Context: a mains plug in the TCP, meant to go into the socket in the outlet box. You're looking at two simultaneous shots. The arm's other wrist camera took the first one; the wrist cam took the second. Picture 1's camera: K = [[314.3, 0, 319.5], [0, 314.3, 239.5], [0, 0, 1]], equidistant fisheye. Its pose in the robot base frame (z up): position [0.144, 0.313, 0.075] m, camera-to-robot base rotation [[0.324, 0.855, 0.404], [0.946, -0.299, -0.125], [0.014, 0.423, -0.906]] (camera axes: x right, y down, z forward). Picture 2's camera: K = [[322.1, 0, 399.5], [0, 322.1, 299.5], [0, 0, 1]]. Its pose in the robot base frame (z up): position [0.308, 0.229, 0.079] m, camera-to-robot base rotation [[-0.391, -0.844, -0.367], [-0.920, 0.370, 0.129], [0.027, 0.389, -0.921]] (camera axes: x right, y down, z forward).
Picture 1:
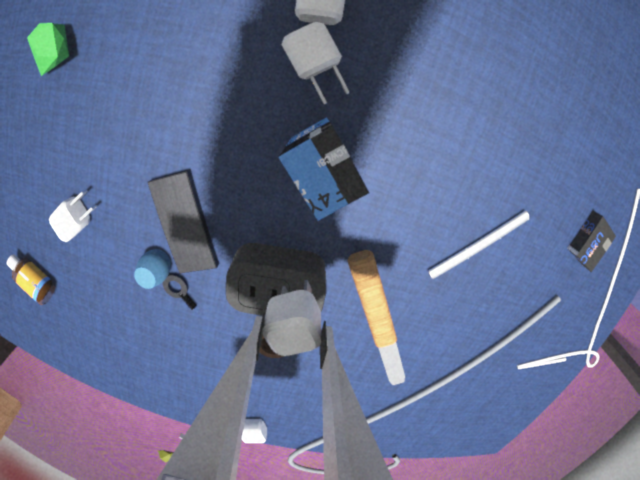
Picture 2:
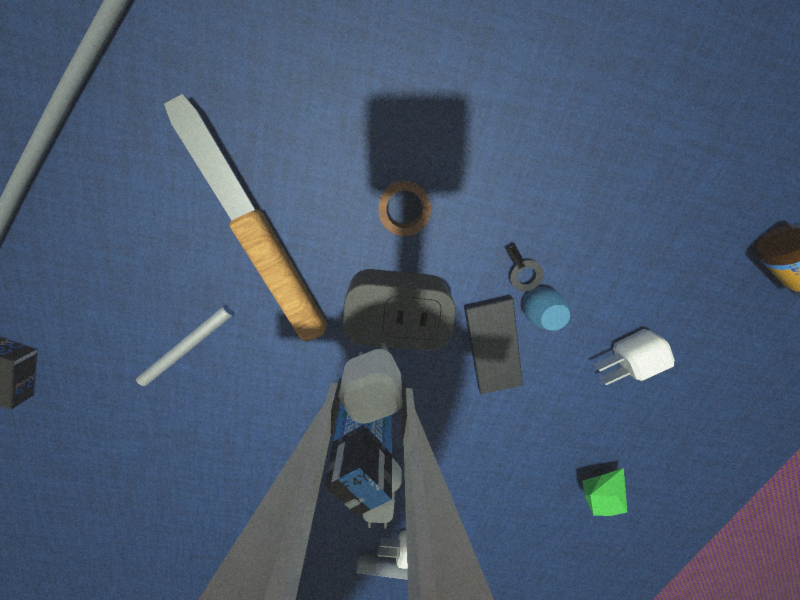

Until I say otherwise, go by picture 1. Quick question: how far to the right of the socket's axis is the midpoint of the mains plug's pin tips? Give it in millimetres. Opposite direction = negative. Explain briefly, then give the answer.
Tip at (296, 287), socket at (263, 293)
Gap along the axis ≈ 11.2 mm
Pushed straight in, it lands at (297, 276)
Its miss has a component of 31.2 px to the right
Scale that way ≈ 1.73 px/mm
Offset = 31.2 / 1.73 = 18.0 mm
Answer: +18.0
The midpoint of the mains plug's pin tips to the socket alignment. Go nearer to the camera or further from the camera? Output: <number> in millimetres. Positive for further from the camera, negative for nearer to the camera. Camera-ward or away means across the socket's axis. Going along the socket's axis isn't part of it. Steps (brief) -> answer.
Picture 1: tip at (296, 287), socket at (263, 293)
Picture 2: tip at (374, 352), socket at (411, 318)
Let g be the gap along the axis, d the offset away from picture 1's camera, and s the offset to the right in picture 1
s ≈ 18.0 mm
In picture 1 it looks -7.6 mm out along the axis: 0.59 g + 0.81 d - 0.07 s = -7.6
In picture 2 it looks 14.6 mm out along the axis: 0.45 g - 0.86 d - 0.24 s = 14.6
Solving: g = 11.3 mm, d = -16.1 mm
Answer: +16.1
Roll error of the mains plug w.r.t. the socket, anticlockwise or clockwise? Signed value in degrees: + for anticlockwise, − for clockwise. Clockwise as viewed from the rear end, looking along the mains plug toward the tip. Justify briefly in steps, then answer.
Across its tip, its midline runs from (284, 290) to (309, 283)
Matched to the socket, that would run from (283, 285) to (310, 289)
So it's rolled about 29° anticlockwise
Answer: +29
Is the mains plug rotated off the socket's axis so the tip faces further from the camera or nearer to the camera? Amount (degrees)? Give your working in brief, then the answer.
Tip at (296, 287)
30 mm back along its center line: (293, 325)
If it were straight, that would be at (293, 323)
The difference has a component of 1.9 px further from the camera
At about 1.65 px/mm, that's 1.9 / 1.65 = 1.2 mm
Its rear end leans asin(1.2 / 30) = 2° that way, so its tip points nearer to the camera
Answer: 2° nearer
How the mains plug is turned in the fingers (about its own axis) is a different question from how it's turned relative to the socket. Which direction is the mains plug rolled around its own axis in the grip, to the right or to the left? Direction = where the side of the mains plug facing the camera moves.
Left
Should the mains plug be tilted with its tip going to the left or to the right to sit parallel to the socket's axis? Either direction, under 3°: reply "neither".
neither
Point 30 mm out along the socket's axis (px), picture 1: (255, 326)
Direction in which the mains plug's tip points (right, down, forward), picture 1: [0.00, -0.46, 0.89]
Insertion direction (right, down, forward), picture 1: [-0.01, -0.42, 0.91]
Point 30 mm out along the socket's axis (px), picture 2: (415, 348)
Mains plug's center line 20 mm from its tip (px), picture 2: (372, 374)
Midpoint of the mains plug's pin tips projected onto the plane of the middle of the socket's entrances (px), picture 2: (375, 341)
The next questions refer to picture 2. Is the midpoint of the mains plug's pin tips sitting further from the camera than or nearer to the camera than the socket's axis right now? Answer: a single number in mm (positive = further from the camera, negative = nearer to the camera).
+13.4
